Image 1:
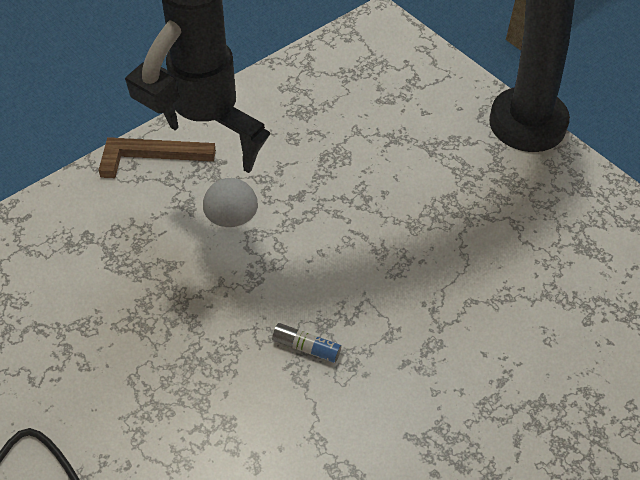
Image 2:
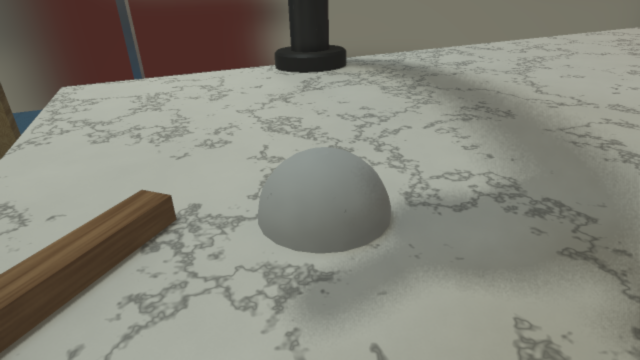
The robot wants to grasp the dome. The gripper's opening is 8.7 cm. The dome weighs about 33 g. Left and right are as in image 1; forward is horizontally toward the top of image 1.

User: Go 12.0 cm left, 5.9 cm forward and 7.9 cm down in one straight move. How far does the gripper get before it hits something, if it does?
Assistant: All the way
